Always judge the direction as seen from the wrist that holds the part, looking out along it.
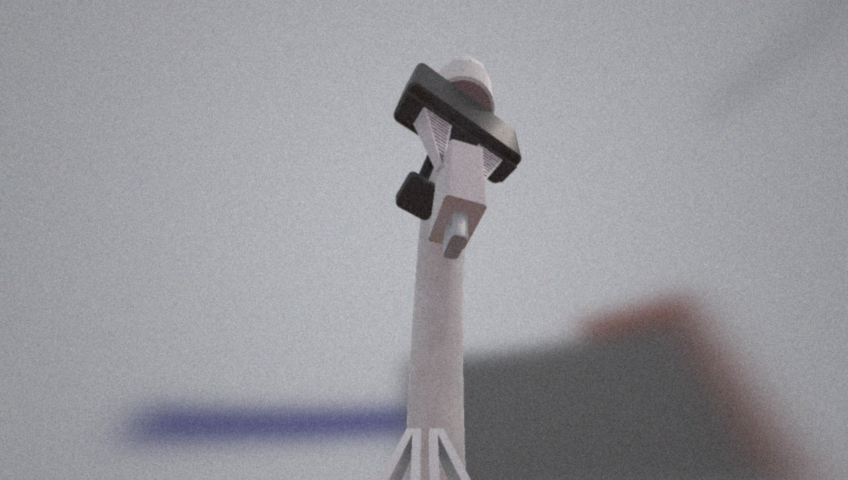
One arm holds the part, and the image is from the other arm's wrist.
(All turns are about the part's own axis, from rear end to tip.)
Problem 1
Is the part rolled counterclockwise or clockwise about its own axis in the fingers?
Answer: clockwise
